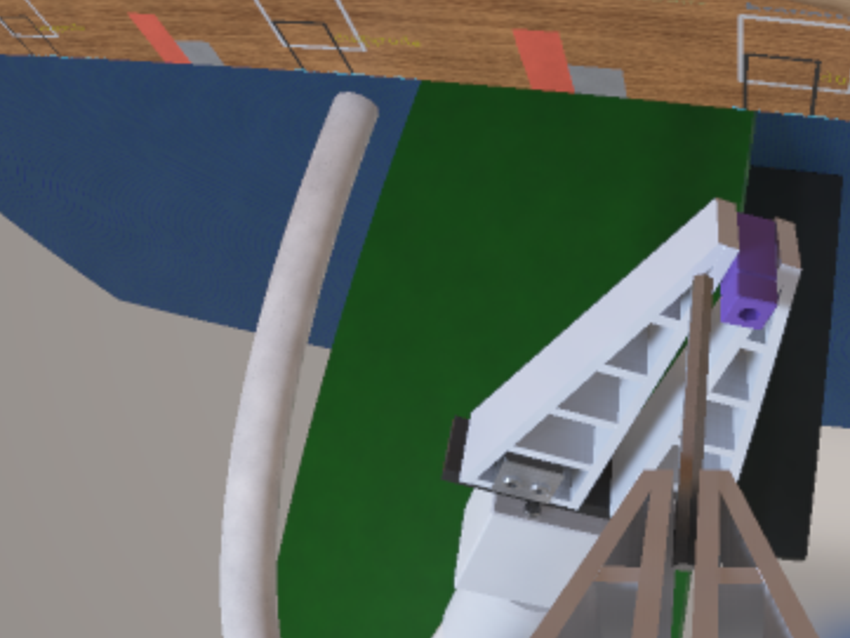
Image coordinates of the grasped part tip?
(702, 279)
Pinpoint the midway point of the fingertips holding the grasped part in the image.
(688, 506)
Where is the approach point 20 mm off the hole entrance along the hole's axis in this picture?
(750, 399)
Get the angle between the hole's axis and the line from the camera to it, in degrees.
54.4°
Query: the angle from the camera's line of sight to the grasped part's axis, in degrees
51.8°
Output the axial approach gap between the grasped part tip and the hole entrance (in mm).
2.6 mm
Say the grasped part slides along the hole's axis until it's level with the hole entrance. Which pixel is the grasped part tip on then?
(703, 268)
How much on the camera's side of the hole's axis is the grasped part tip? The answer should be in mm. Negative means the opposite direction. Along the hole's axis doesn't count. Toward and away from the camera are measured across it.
15.2
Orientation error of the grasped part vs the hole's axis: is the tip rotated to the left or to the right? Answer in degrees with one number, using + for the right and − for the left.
1.9
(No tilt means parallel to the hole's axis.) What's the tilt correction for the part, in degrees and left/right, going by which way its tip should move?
1.9° left
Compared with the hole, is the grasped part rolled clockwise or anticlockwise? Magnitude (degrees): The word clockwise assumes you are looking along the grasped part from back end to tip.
Can't tell exactly from this view: probably between 9.0° clockwise and 36.0° anticlockwise. A closer look or another angle would help.
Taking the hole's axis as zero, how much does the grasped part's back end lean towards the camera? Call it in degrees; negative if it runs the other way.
0.3
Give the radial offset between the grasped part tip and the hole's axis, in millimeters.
17.7 mm
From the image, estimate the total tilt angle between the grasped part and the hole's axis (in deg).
1.9°
